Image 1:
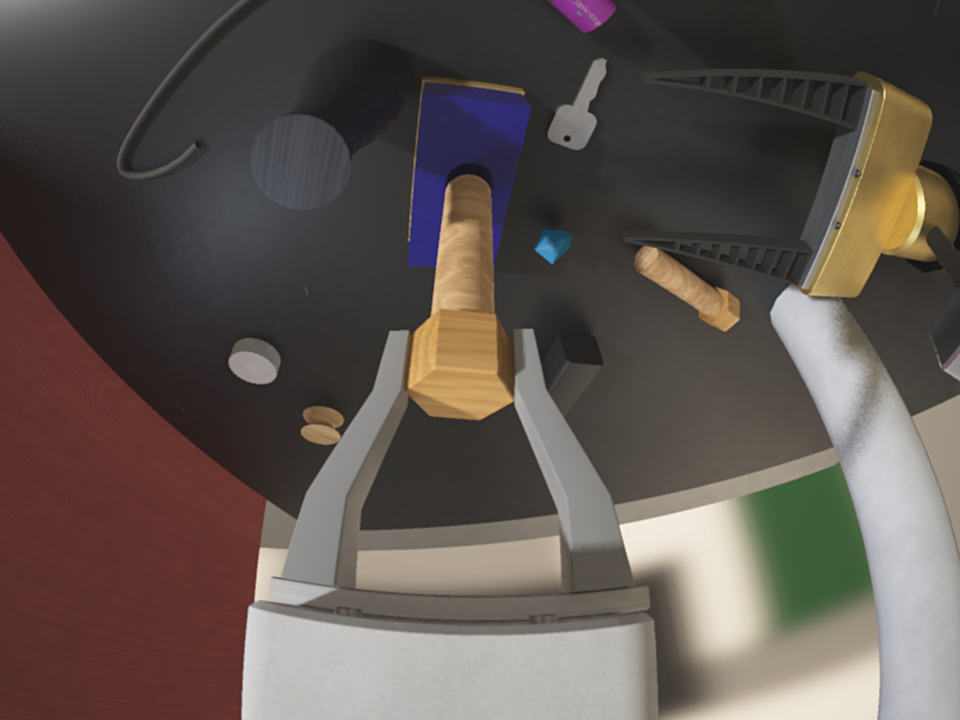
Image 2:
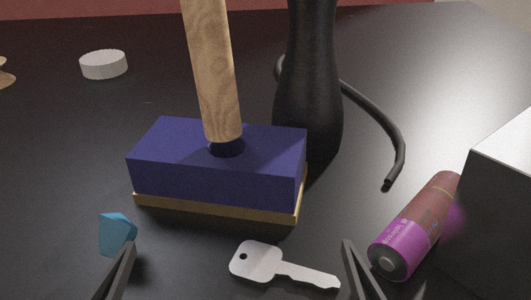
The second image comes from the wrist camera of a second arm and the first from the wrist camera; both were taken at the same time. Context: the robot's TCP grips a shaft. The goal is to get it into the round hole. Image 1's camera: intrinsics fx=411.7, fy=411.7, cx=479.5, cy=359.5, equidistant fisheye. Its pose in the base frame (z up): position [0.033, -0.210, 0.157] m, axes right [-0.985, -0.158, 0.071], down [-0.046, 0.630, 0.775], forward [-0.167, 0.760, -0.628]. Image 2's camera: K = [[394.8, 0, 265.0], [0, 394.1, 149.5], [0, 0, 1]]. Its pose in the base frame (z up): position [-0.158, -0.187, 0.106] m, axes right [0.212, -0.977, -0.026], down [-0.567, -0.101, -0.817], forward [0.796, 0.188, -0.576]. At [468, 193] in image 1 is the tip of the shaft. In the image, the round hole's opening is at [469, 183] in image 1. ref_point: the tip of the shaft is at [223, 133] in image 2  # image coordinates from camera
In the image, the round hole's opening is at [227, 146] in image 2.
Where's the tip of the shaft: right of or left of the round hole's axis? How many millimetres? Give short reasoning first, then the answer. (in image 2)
Tip at [223, 133], round hole at [227, 146]
Gap along the axis ≈ 7.9 mm
Pushed straight in, it lands at [225, 145]
Its miss has a component of 1.9 px left
Scale that way ≈ 1.83 px/mm
Offset = 1.9 / 1.83 = 1.0 mm
Answer: 1.0 mm left

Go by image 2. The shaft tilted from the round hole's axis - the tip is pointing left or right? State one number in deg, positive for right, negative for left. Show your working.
Tip at [223, 133]
50 mm back along its center line: [208, 41]
If it were straight, that would be at [214, 43]
The difference has a component of 5.5 px left
At about 2.14 px/mm, that's 5.5 / 2.14 = 2.6 mm
Its rear end leans asin(2.6 / 50) = 3° that way, so its tip points right
Answer: 3

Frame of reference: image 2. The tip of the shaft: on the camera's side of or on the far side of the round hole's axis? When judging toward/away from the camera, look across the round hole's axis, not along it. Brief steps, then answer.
Image 2: tip at [223, 133], round hole at [227, 146]
Image 1: tip at [468, 193], round hole at [469, 183]
Let g be the gap along the axis, d the offset away from image 2's camera, and s the offset to the right in image 2
s ≈ -1.0 mm
In image 2 it looks 7.1 mm out along the axis: 0.83 g + 0.56 d = 7.1
In image 1 it looks -0.9 mm across the axis (right is positive): -0.99 d - 0.11 s = -0.9
Solving: g = 7.9 mm, d = 1.0 mm
Answer: far side

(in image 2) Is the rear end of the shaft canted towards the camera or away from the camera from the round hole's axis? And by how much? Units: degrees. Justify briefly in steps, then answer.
Tip at [223, 133]
50 mm back along its center line: [208, 41]
If it were straight, that would be at [214, 43]
The difference has a component of 3.1 px away from the camera
At about 0.73 px/mm, that's 3.1 / 0.73 = 4.2 mm
Its rear end leans asin(4.2 / 50) = 5° that way, so its tip points towards the camera
Answer: 5° away
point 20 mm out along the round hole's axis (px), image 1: [471, 204]
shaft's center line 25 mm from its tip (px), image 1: [466, 226]
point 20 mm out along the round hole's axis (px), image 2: [224, 114]
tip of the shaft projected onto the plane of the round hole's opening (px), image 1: [467, 186]

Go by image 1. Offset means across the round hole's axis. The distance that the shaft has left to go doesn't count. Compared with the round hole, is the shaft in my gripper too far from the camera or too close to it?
It's too far from the camera.

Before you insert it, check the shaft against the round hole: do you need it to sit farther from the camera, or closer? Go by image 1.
Closer
